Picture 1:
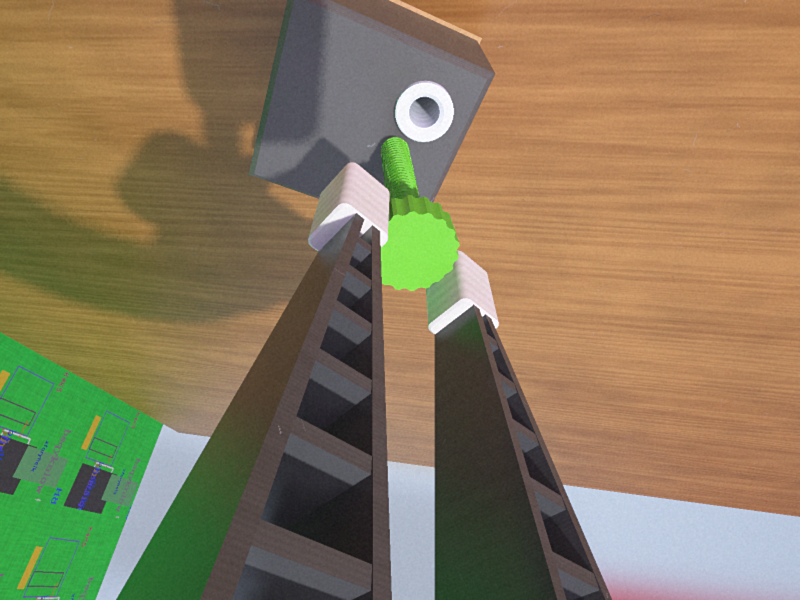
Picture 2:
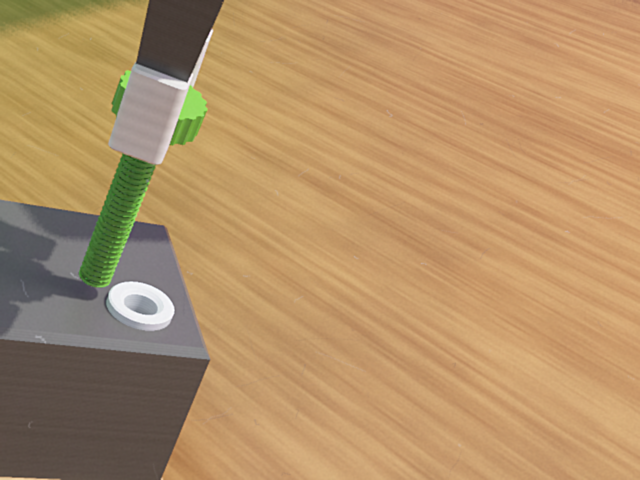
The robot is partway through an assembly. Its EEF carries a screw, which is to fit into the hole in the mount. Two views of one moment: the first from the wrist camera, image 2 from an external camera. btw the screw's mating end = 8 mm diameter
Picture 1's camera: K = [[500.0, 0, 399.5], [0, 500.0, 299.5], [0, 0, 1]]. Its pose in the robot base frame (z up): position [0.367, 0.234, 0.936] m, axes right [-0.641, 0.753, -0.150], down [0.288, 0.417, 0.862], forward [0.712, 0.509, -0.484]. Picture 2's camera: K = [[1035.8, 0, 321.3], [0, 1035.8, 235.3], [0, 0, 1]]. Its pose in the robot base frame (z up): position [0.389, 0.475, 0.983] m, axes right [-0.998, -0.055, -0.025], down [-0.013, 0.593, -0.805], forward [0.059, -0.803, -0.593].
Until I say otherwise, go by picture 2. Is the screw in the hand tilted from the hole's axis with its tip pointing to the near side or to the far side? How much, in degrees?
4° to the far side
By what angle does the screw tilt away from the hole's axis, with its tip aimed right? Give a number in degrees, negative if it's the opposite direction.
-2
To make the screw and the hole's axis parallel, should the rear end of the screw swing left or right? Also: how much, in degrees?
2° left
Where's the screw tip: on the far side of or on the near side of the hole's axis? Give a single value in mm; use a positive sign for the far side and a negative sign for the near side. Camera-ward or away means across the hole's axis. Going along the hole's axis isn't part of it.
0.1
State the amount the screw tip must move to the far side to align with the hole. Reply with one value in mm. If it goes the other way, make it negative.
-0.1
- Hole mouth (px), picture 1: [424, 113]
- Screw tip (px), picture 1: [394, 150]
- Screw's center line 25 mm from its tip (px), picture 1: [401, 191]
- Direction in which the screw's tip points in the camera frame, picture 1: [-0.08, -0.63, 0.77]
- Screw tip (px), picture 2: [94, 277]
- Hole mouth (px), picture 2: [142, 301]
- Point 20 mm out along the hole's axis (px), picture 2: [166, 232]
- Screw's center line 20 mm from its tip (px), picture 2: [119, 211]
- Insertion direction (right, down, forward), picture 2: [-0.36, 0.82, 0.45]
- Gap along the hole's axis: 2.2 mm
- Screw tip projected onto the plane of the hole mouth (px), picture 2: [91, 284]
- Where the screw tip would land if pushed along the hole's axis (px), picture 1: [394, 147]
